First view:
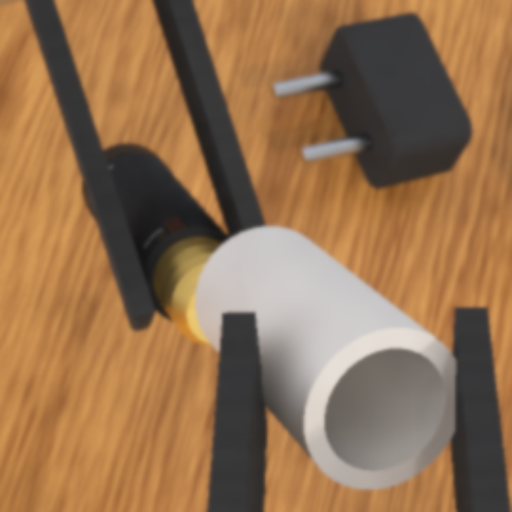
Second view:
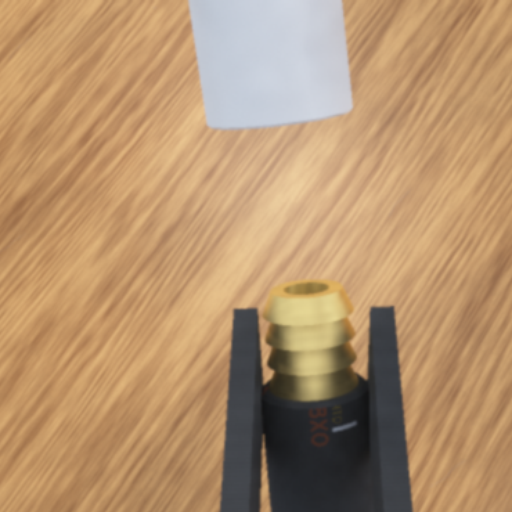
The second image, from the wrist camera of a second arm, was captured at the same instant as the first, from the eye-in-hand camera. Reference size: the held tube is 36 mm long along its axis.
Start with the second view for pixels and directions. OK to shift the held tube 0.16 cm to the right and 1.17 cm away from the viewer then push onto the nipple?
Not yet. Tilt the held tube's rear end 3° to the right, pivoting on its leading end. Then make that move, and slide it straight on.

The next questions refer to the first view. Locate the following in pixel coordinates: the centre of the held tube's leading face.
(263, 294)

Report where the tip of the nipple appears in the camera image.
(221, 311)

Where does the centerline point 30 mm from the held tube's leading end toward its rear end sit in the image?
(361, 387)

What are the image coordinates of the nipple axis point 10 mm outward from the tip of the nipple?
(241, 338)

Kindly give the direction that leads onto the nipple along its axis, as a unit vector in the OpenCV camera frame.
[-0.38, -0.39, 0.84]

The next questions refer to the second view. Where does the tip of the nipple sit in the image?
(306, 288)

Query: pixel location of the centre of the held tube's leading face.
(280, 118)

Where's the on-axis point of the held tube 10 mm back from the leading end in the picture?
(269, 30)

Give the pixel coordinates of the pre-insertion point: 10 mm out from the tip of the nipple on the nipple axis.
(300, 216)

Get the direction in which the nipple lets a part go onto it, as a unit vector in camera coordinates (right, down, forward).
[0.07, 0.95, 0.31]

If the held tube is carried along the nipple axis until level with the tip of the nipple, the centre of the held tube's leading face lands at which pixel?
(296, 313)

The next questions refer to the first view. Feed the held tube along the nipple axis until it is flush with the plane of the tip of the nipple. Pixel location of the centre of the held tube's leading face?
(210, 233)

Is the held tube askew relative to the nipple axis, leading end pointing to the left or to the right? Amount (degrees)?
Left, 2°

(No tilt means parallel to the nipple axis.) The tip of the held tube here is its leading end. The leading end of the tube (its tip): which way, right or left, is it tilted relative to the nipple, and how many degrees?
Left, 2°
